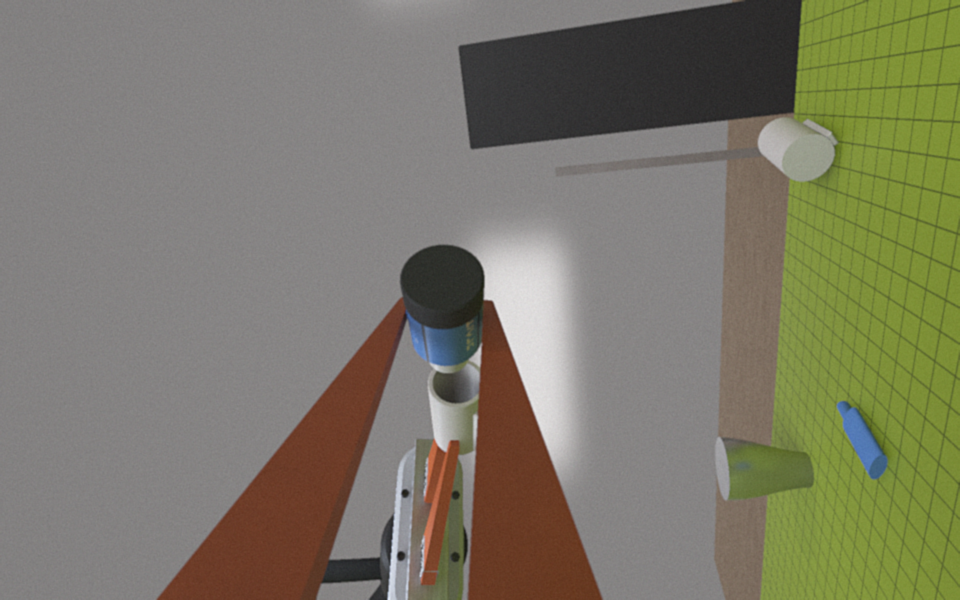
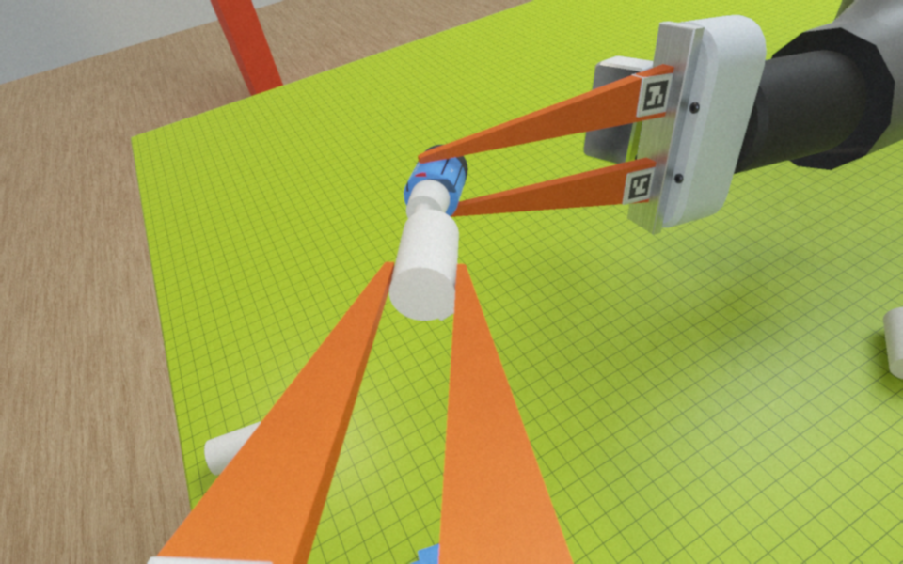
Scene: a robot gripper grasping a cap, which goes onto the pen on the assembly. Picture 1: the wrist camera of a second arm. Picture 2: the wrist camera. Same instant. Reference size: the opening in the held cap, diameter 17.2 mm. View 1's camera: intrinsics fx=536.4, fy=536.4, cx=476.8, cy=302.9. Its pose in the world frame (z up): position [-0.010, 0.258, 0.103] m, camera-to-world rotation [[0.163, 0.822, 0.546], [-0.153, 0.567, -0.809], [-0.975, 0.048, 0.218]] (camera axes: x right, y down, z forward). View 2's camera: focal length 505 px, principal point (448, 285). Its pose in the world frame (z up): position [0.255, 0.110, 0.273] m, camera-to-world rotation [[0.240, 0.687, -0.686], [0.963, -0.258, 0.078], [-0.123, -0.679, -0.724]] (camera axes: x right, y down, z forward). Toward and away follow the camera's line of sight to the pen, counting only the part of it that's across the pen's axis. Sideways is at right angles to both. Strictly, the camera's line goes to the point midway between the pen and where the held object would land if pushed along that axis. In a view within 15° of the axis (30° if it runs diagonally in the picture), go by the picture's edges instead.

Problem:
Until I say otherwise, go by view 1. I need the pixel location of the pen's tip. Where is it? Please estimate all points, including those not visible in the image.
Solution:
(449, 365)

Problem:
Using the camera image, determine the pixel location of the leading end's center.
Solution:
(456, 382)

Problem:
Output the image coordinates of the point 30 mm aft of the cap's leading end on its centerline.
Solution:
(458, 422)

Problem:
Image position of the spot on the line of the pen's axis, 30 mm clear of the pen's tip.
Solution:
(452, 399)

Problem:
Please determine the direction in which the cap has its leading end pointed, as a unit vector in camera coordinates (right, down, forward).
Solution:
[0.00, -0.64, -0.76]

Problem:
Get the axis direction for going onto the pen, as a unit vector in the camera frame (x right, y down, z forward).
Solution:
[0.00, -0.55, -0.83]

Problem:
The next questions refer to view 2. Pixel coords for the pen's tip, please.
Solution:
(419, 222)

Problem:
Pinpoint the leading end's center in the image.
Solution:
(430, 234)

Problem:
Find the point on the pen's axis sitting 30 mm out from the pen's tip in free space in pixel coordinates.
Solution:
(400, 266)

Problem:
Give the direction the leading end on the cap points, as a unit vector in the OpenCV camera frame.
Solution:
[0.04, -0.58, 0.81]

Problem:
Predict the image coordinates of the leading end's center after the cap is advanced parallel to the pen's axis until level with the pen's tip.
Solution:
(432, 229)

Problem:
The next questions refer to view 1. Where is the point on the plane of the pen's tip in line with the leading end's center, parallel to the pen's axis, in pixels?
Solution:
(456, 377)

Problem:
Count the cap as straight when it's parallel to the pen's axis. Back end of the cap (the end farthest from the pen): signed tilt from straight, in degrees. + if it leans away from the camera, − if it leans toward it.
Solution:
-6.7°

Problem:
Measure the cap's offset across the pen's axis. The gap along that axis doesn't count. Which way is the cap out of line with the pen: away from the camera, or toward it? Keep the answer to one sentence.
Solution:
It is out of line toward the camera.

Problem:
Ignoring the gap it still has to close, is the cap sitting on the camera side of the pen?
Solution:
Yes
